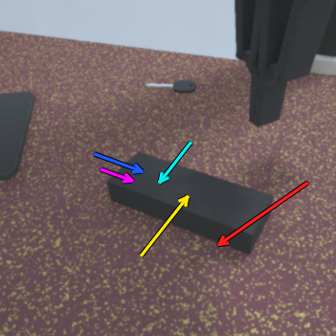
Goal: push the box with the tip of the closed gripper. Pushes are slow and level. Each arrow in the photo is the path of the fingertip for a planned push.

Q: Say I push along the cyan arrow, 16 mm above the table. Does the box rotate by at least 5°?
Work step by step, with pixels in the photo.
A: The push goes from [190, 142] to [160, 181].
In the photo, it goes mostly down.
The center of mass is at [188, 198]. Projected to the push's height, it's at [188, 192].
The push's line passes left of the center of mass.
Pushing down, left of the center of mass, turns it counterclockwise.
Answer: Yes.
